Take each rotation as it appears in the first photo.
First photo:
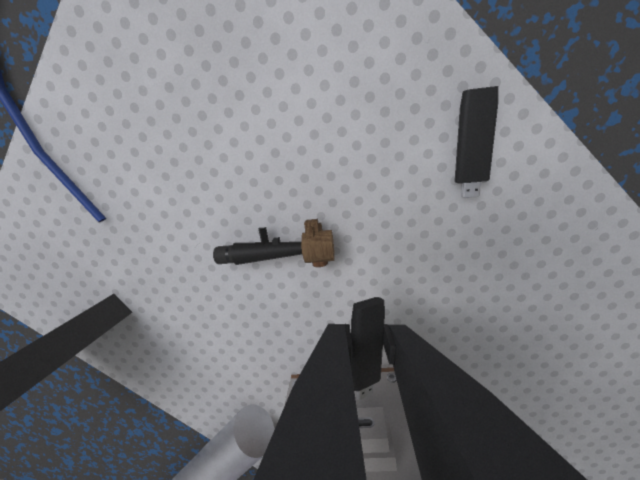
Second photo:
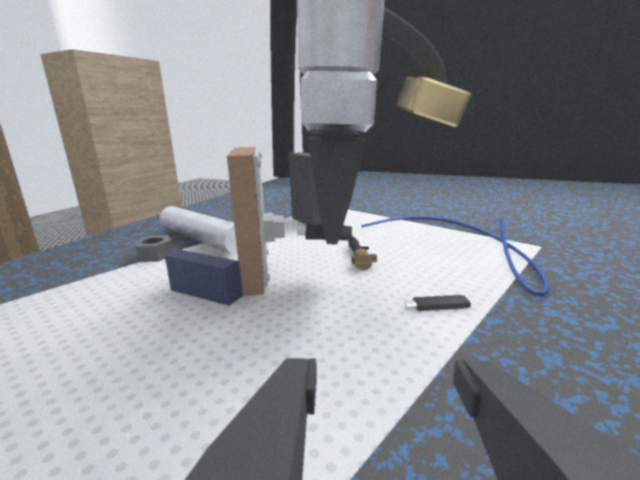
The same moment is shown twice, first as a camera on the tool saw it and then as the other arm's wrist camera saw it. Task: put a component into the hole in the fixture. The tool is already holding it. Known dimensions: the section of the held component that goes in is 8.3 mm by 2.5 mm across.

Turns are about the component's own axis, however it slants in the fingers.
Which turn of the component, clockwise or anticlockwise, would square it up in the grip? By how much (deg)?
29° clockwise
